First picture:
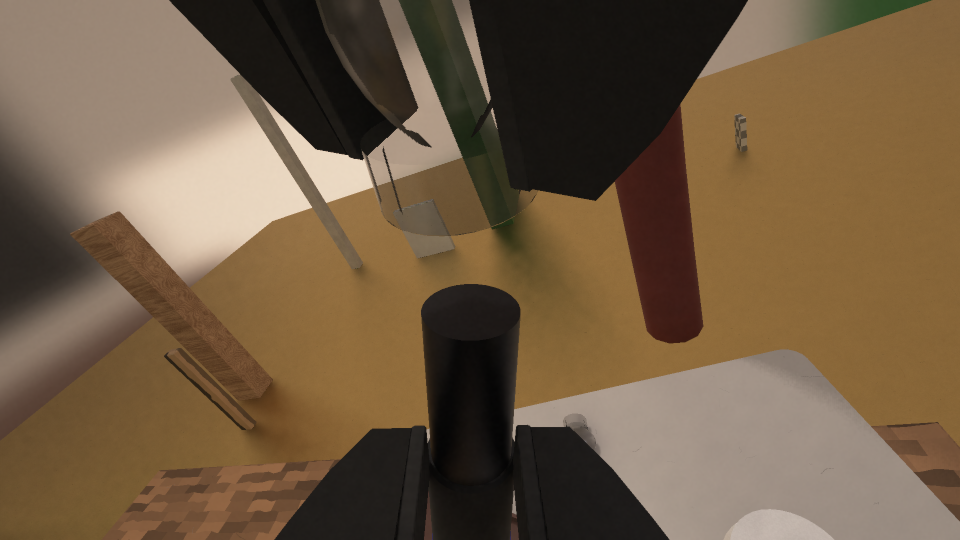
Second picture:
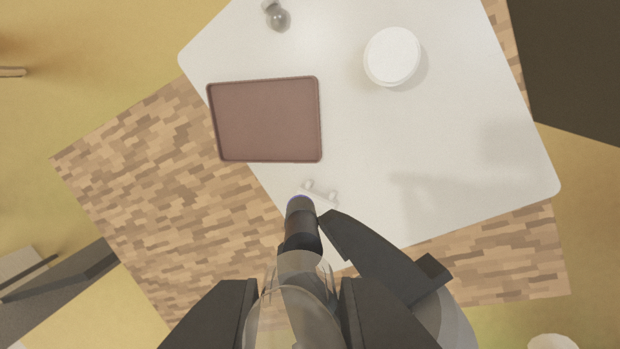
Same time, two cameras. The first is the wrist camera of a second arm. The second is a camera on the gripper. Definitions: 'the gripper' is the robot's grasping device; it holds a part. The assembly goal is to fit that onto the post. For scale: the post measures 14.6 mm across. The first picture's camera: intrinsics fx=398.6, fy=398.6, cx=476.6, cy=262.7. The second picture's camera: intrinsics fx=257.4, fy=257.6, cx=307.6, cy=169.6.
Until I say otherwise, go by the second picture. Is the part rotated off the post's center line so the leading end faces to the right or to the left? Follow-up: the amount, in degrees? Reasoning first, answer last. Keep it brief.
Leading end at (299, 278)
20 mm back along its center line: (298, 344)
If it were straight, that would be at (299, 327)
The difference has a component of 1.5 px to the left
At about 4.63 px/mm, that's 1.5 / 4.63 = 0.3 mm
Its back end leans asin(0.3 / 20) = 1° that way, so its leading end points to the right
=> right, 1°
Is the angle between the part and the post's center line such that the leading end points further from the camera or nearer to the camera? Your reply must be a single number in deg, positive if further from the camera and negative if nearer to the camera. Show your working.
Leading end at (299, 278)
20 mm back along its center line: (298, 344)
If it were straight, that would be at (299, 327)
The difference has a component of 19.5 px further from the camera
At about 4.29 px/mm, that's 19.5 / 4.29 = 4.5 mm
Its back end leans asin(4.5 / 20) = 13° that way, so its leading end points nearer to the camera
=> -13
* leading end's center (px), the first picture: (459, 192)
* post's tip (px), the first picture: (470, 309)
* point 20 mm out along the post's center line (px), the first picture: (470, 175)
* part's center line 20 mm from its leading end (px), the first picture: (426, 10)
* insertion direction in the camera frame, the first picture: [-0.01, 0.89, 0.46]
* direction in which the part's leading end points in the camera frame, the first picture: [0.13, 0.78, 0.61]
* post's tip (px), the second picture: (302, 251)
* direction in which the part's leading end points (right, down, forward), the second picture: [-0.03, -0.33, 0.94]
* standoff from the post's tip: 17.6 mm
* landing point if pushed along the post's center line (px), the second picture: (298, 252)
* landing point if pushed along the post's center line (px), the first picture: (461, 307)
